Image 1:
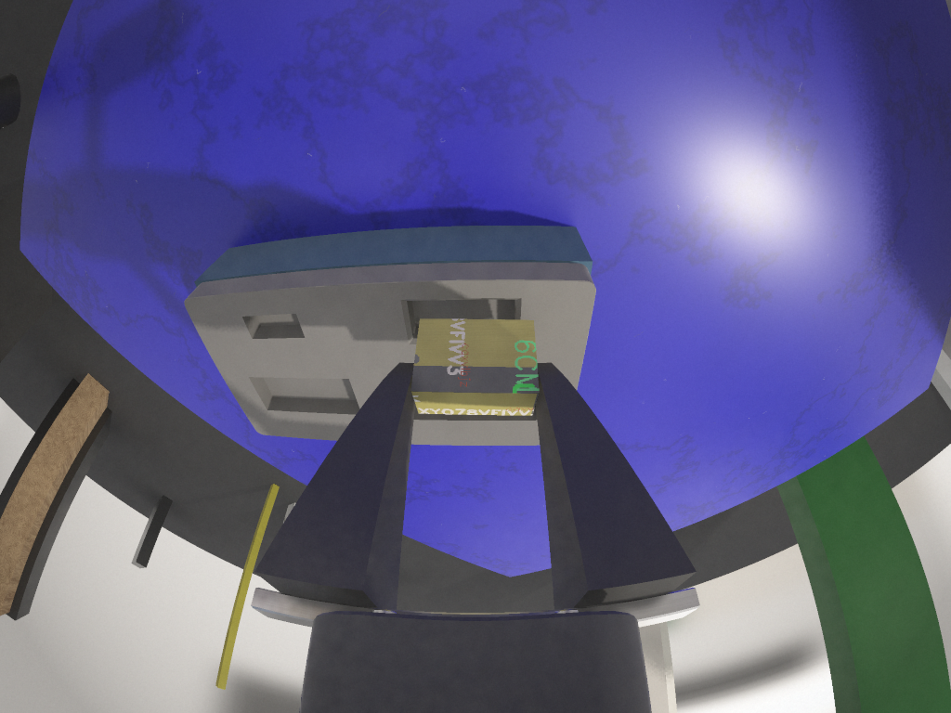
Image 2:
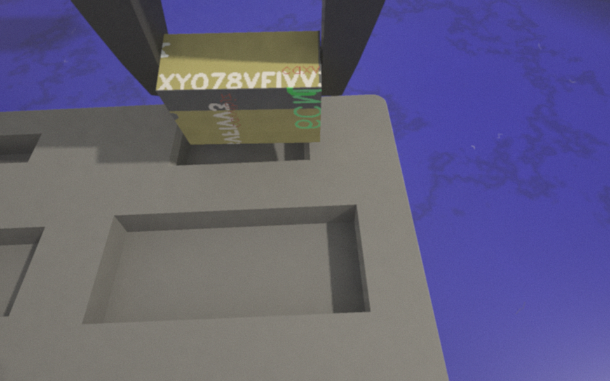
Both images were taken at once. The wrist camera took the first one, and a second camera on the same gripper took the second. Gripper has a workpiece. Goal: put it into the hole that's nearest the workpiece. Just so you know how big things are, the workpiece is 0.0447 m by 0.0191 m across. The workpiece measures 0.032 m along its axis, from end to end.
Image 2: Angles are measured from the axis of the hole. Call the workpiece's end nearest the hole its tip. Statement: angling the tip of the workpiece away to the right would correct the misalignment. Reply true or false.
false
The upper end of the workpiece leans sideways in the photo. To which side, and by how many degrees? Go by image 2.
Left, 3°
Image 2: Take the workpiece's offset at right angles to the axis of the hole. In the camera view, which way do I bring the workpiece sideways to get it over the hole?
To the left
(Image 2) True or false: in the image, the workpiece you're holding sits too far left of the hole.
False
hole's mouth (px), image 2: x=241, y=137
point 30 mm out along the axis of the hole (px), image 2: x=225, y=70
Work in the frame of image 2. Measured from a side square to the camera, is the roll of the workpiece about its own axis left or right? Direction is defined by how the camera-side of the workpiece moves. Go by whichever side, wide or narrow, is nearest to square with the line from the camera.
left
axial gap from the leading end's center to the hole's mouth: 8.4 mm
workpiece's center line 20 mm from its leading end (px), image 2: x=247, y=85
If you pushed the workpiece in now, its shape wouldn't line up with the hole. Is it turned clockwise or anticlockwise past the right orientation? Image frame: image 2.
It's turned clockwise past it.
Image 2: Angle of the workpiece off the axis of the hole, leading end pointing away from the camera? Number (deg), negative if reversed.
+15
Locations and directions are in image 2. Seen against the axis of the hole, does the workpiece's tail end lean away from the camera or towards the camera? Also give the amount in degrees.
15° towards
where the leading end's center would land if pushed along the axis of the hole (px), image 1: x=477, y=321
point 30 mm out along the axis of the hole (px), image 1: x=457, y=370
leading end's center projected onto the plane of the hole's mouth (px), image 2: x=259, y=135
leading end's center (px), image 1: x=476, y=333
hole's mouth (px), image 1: x=461, y=322
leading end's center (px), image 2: x=256, y=119
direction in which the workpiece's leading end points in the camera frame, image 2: [0.02, 0.34, 0.94]
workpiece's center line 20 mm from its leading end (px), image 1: x=475, y=375
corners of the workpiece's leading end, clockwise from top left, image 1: x=419, y=318, x=533, y=319, x=528, y=347, x=425, y=345
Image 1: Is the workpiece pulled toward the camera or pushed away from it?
pulled
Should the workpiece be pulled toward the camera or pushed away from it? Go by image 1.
pushed
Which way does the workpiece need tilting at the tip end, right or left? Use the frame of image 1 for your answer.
Right
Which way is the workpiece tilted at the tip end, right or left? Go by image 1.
Left
